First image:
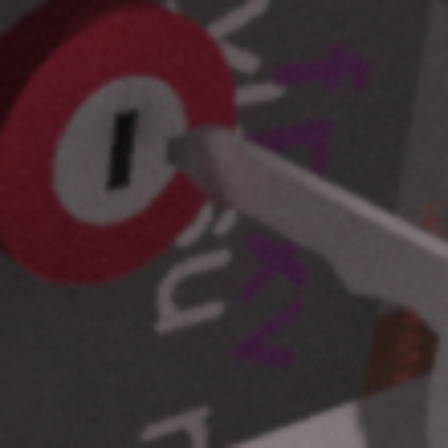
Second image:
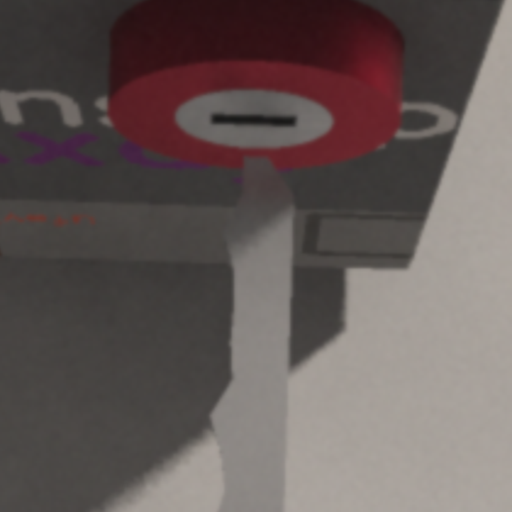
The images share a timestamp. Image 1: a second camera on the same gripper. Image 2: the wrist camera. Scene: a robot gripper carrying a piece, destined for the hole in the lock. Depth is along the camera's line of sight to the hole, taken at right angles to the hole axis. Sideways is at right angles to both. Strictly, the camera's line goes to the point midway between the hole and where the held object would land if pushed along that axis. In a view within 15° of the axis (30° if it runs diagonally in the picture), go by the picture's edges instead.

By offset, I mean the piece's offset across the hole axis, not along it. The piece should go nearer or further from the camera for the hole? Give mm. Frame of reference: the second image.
Nearer, 3.6 mm.
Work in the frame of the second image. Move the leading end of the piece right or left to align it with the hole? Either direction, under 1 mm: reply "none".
none
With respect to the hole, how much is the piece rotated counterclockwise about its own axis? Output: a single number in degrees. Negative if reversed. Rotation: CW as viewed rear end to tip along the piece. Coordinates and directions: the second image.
0
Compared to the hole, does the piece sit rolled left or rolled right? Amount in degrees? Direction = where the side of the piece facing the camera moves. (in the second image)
0°
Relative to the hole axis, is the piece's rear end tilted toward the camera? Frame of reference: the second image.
No
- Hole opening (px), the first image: [121, 150]
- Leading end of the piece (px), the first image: [175, 149]
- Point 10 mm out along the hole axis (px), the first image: [204, 200]
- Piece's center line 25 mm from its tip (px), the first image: [409, 276]
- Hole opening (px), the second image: [253, 119]
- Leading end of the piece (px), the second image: [255, 160]
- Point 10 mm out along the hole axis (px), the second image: [248, 246]
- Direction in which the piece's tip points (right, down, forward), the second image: [0.03, -1.00, 0.00]
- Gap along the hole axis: 2.0 mm
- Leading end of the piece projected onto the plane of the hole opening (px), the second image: [256, 136]
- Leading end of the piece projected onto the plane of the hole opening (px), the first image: [159, 140]
